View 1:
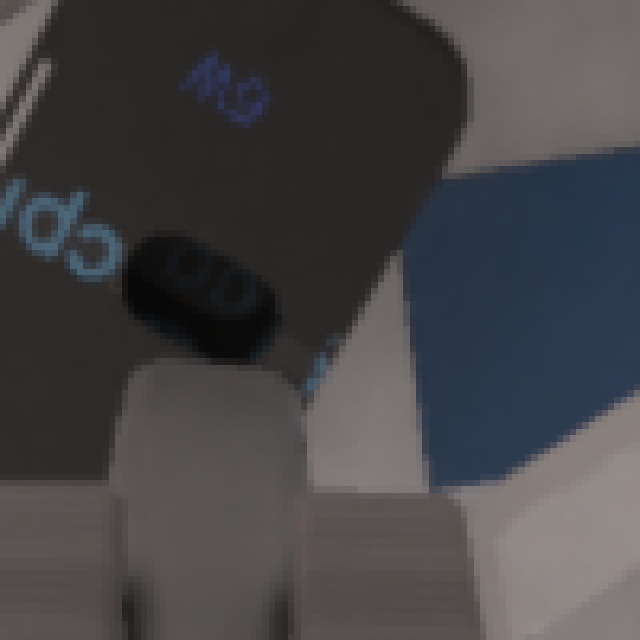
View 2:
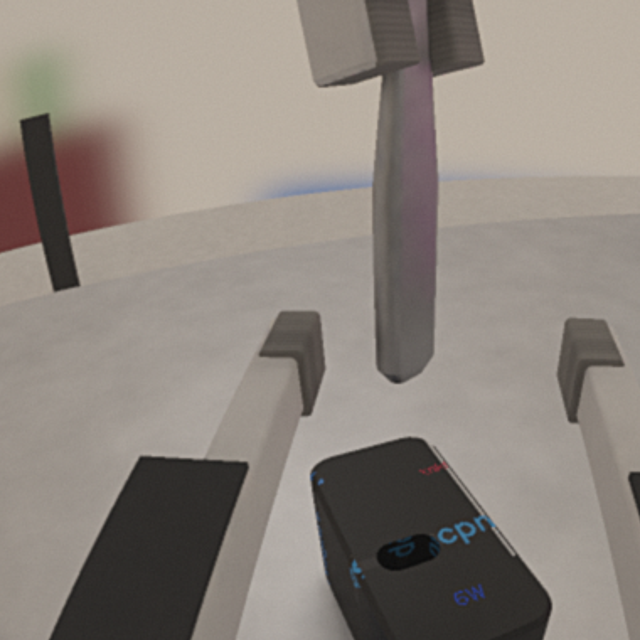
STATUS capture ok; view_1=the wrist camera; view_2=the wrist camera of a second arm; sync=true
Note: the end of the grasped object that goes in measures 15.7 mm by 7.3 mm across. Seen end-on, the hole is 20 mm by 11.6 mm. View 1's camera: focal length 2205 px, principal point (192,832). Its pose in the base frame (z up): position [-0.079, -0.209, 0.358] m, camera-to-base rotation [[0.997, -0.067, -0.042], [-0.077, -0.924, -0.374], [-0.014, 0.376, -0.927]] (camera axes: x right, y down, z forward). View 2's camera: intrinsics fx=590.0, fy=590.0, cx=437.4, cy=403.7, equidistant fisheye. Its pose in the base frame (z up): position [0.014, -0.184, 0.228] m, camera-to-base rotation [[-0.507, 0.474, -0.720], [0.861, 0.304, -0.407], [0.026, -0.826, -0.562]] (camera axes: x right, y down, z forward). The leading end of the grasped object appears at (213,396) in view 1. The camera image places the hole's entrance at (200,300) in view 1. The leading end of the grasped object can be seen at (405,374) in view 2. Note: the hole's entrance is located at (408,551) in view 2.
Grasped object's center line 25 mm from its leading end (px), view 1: (211,456)
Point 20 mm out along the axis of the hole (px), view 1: (198,328)
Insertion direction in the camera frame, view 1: [0.01, -0.38, 0.93]
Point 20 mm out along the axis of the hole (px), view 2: (408,504)
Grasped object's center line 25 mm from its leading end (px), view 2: (405,273)
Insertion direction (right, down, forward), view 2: [-0.03, 0.83, 0.56]
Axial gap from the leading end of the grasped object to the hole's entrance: 63.0 mm
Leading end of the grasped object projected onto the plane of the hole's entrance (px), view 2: (407,556)
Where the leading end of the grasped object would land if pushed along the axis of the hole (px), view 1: (215,293)
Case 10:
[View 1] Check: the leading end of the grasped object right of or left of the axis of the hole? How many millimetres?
1.8 mm right
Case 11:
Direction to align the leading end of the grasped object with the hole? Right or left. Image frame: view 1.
Left
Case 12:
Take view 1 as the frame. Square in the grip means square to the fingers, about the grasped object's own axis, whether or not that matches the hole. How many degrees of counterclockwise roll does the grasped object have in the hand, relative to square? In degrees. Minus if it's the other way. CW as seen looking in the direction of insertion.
-5
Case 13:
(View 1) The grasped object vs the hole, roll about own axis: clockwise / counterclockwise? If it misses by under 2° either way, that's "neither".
Counterclockwise
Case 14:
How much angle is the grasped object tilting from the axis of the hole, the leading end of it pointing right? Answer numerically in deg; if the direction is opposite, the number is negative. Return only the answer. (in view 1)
0
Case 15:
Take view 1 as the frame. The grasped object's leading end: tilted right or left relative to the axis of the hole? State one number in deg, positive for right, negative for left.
0
